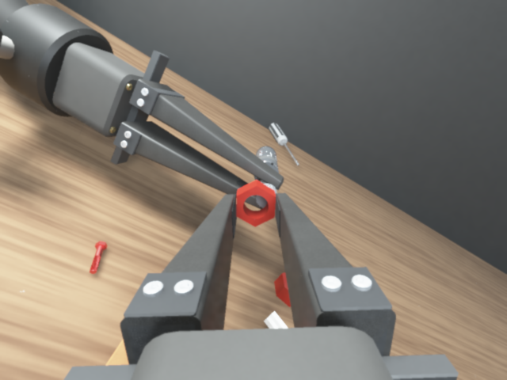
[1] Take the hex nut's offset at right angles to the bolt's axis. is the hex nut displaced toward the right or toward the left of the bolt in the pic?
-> toward the left
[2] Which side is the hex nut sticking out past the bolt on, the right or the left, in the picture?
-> left
